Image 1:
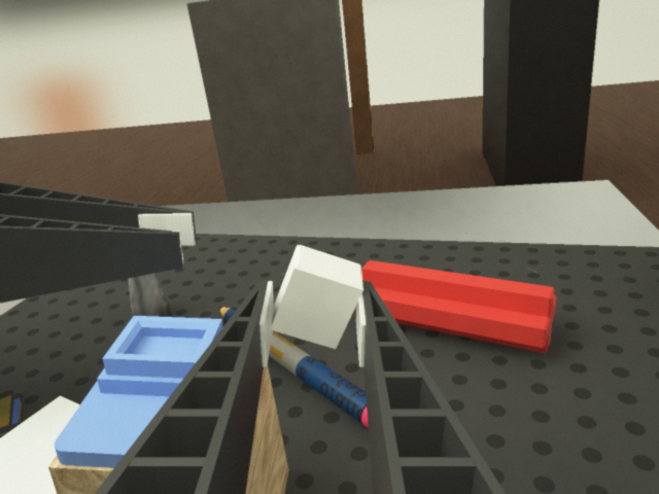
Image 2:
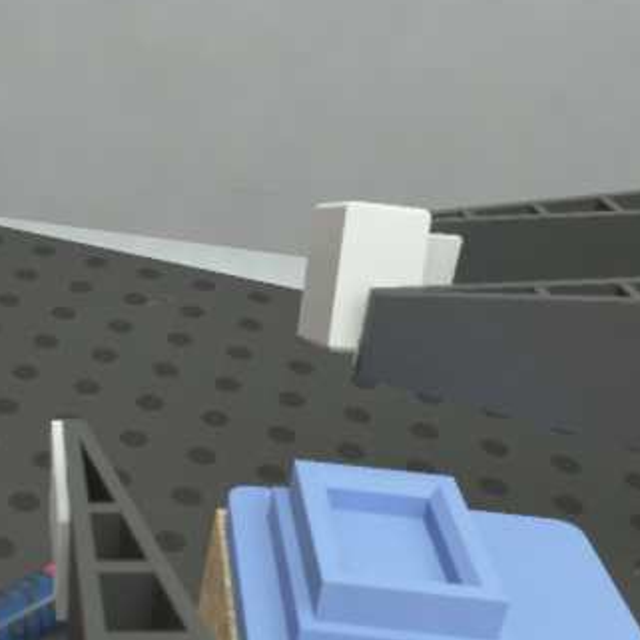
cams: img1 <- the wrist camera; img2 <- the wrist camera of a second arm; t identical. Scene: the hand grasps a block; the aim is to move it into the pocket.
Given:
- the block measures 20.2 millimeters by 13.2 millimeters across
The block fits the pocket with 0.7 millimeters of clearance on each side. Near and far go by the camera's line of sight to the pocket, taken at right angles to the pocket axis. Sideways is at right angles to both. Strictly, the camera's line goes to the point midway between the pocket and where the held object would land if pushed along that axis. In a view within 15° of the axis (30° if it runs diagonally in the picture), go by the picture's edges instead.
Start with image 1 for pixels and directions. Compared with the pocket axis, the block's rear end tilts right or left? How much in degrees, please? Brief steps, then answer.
Leading end at x=303, y=327
20 mm back along its center line: x=325, y=274
If it were straight, that would be at x=301, y=269
The difference has a component of 22.6 px right
At about 3.44 px/mm, that's 22.6 / 3.44 = 6.6 mm
Its rear end leans asin(6.6 / 20) = 19° that way, so its leading end points left
Final answer: Right, 19°

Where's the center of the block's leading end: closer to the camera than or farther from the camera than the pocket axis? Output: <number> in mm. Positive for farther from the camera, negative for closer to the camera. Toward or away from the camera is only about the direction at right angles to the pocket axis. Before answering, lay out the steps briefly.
Image 1: leading end at x=303, y=327, pocket at x=165, y=337
Image 2: leading end at x=350, y=349, pocket at x=393, y=525
Let g be the gap along the axis, d the offset away from image 1's camera, and s the offset to the right in image 1
s ≈ 41.9 mm
In image 1 it looks -5.3 mm out along the axis: 0.83 g + 0.55 d - 0.08 s = -5.3
In image 2 it looks 26.3 mm out along the axis: 0.86 g - 0.28 d + 0.42 s = 26.3
Solving: g = 6.0 mm, d = -12.6 mm
Final answer: -12.6

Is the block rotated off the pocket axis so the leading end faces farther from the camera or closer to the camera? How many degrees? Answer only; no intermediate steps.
Farther, 7°

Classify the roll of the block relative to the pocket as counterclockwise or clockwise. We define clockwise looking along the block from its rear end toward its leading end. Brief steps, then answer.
Across its leading end, its midline runs from x=274, y=319 to x=332, y=336
Matched to the pocket, that would run from x=274, y=317 to x=332, y=337
So it's rolled about 4° counterclockwise
Final answer: Counterclockwise
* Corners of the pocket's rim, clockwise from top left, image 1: x=141, y=323, x=206, y=325, x=192, y=353, x=122, y=350
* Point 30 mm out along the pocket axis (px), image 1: x=151, y=252
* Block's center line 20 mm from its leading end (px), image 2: x=367, y=228
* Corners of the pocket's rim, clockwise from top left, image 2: x=327, y=477, x=430, y=488, x=467, y=578, x=351, y=565
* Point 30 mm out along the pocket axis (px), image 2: x=441, y=324
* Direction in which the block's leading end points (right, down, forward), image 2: [-0.11, 0.99, 0.09]
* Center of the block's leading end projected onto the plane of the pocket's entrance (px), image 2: x=344, y=380
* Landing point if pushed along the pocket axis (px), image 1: x=303, y=343

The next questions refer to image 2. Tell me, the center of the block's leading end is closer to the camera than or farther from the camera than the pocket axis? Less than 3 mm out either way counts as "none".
Farther

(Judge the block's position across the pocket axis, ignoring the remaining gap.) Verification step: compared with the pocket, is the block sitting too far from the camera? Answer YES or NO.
YES

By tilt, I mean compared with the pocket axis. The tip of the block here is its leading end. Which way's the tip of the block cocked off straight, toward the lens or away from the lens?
Toward

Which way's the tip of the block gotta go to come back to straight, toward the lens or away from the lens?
Away
